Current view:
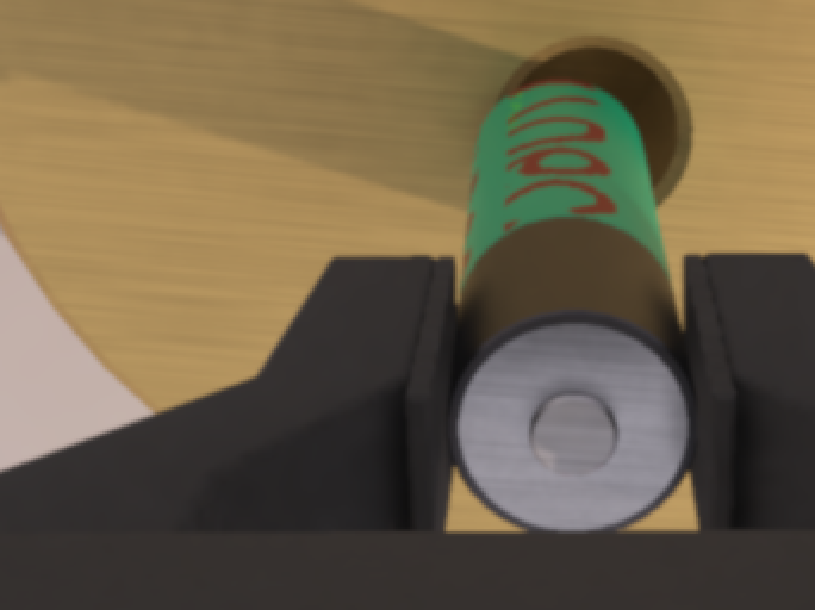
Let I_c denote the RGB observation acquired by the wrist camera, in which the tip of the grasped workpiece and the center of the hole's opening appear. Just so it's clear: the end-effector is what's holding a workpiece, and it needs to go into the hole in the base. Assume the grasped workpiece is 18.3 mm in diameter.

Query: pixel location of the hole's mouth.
[591, 135]
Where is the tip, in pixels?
[558, 161]
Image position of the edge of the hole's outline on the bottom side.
[590, 218]
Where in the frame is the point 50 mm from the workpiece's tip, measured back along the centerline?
[568, 346]
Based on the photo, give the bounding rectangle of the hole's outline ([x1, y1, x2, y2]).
[504, 49, 679, 218]
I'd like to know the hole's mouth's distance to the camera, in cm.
18.8 cm
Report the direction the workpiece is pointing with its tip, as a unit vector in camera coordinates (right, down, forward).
[0.01, -0.33, 0.94]
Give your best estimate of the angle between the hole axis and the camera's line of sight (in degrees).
14 degrees
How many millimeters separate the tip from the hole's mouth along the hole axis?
Hard to tell from nearly end-on: probably 0 to 16 mm. A look from the side would settle it.
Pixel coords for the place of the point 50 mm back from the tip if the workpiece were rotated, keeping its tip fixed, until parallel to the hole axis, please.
[556, 325]
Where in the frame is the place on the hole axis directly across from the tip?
[592, 139]
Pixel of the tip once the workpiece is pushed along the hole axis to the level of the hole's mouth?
[558, 156]
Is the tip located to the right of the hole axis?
no
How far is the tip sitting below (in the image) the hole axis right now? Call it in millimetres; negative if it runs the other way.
2
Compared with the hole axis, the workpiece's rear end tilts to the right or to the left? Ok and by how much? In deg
right, 1 degree
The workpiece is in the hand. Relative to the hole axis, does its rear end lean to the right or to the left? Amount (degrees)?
right, 1 degree
